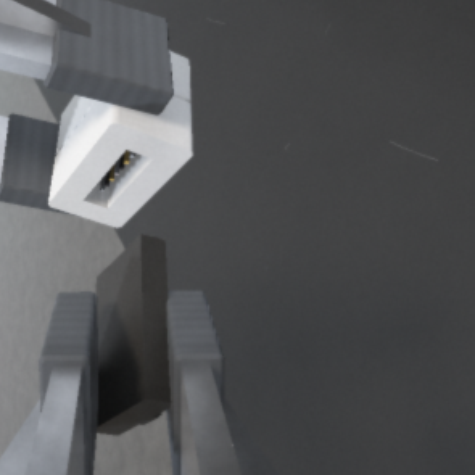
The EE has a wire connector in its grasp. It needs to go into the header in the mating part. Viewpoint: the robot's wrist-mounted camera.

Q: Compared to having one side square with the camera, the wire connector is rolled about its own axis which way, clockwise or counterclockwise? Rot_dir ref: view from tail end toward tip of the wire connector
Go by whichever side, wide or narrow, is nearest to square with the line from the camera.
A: clockwise
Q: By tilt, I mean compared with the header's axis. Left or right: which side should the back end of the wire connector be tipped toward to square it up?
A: Left
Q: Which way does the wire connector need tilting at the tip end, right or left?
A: Right
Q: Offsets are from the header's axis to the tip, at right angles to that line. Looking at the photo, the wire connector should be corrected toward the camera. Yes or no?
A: Yes
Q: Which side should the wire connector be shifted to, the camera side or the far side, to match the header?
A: The camera side, 2.3 mm.
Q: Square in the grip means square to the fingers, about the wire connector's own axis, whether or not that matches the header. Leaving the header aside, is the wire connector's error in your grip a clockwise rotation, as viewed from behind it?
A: Yes
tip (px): (129,258)
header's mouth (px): (116,180)
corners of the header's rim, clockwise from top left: (126,149), (153,159), (107,208), (82,200)
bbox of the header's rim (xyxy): [82, 149, 153, 208]
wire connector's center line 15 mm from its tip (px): (130,345)
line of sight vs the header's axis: 54 deg
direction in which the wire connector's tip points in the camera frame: [-0.01, -0.78, 0.63]
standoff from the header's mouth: 14.5 mm
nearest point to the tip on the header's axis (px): (111,250)
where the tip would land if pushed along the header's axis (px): (132,189)
